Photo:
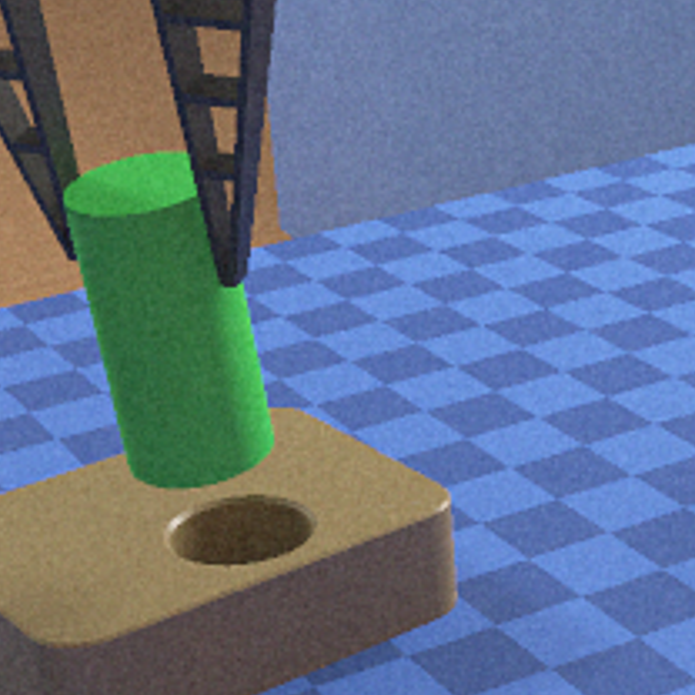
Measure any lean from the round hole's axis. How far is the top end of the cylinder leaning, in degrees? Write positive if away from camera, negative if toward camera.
-4°

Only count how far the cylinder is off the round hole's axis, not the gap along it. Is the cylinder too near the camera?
Yes

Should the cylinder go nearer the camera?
No

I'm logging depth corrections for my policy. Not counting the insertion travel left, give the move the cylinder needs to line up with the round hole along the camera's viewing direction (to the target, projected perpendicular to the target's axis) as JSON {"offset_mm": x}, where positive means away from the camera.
{"offset_mm": 9}

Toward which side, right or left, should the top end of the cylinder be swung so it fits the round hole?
right

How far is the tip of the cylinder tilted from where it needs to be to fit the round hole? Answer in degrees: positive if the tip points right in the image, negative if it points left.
+5°

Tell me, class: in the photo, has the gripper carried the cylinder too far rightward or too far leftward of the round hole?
It has carried it too far leftward.

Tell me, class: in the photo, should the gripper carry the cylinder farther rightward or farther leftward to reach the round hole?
It should carry it farther rightward.

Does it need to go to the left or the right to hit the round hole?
right
